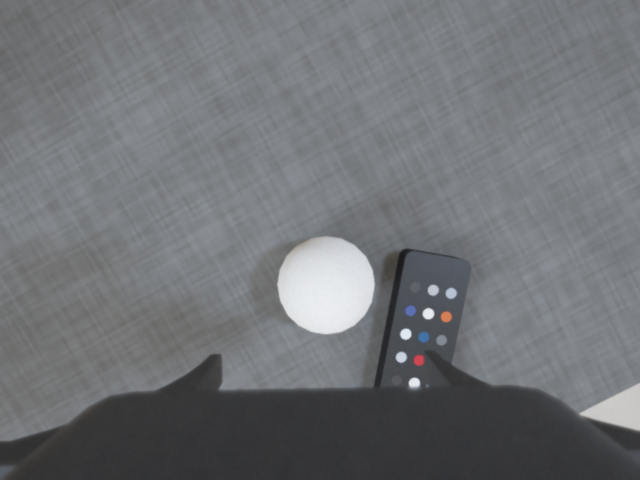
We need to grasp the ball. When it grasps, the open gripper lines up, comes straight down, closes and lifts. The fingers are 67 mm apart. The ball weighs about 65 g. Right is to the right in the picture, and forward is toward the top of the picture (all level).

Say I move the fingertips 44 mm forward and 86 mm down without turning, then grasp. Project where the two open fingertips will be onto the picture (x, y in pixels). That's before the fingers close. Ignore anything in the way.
(264, 226) and (380, 224)

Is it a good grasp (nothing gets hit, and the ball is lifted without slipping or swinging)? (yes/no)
no

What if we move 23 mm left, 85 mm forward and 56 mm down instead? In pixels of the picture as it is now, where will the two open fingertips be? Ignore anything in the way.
(203, 143) and (342, 141)

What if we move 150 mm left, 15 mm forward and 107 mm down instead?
(39, 270) and (142, 268)

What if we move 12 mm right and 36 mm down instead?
(273, 331) and (425, 328)

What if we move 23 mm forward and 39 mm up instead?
(167, 345) and (481, 339)

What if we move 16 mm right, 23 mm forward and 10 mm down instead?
(272, 292) and (459, 289)

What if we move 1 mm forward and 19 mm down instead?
(236, 342) and (408, 340)

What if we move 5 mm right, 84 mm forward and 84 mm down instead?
(270, 156) and (388, 154)
